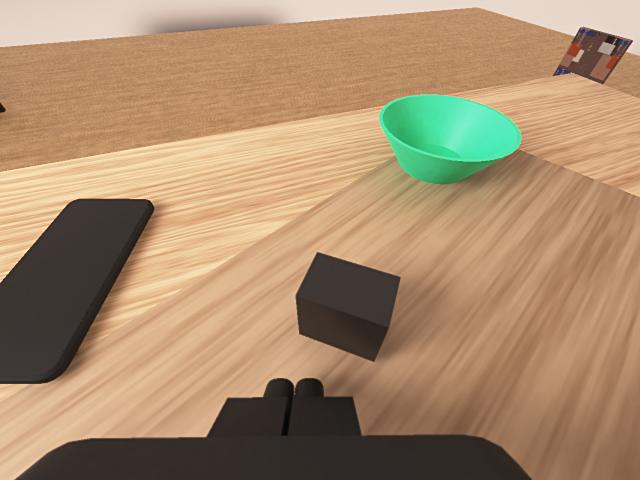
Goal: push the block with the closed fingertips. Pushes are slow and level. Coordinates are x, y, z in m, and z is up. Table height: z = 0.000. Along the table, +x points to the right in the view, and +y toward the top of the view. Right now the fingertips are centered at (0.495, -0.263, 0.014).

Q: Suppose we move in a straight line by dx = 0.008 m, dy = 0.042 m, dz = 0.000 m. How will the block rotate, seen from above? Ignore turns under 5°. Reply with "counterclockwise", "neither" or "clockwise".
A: clockwise
